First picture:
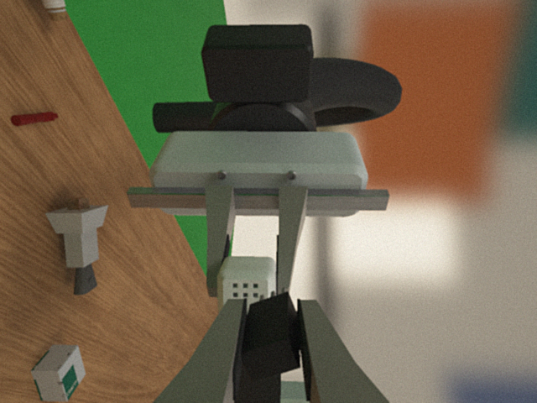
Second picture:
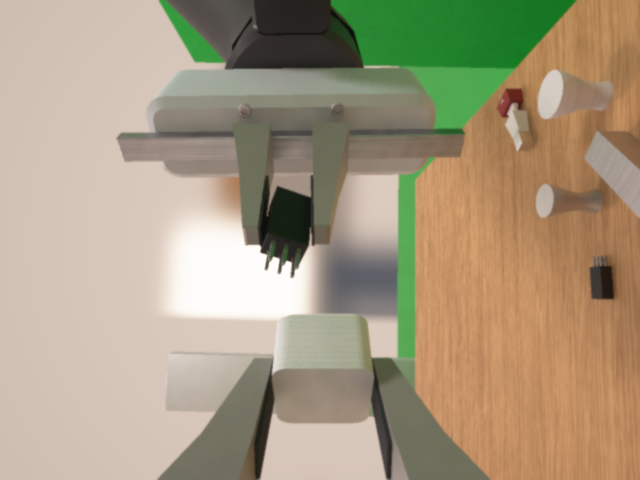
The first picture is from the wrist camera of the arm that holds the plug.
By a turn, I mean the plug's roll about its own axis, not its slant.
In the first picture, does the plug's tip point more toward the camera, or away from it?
away
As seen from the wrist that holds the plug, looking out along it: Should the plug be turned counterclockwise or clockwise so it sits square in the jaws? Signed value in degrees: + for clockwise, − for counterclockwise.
22
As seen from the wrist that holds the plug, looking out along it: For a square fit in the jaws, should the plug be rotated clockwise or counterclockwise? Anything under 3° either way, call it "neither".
clockwise
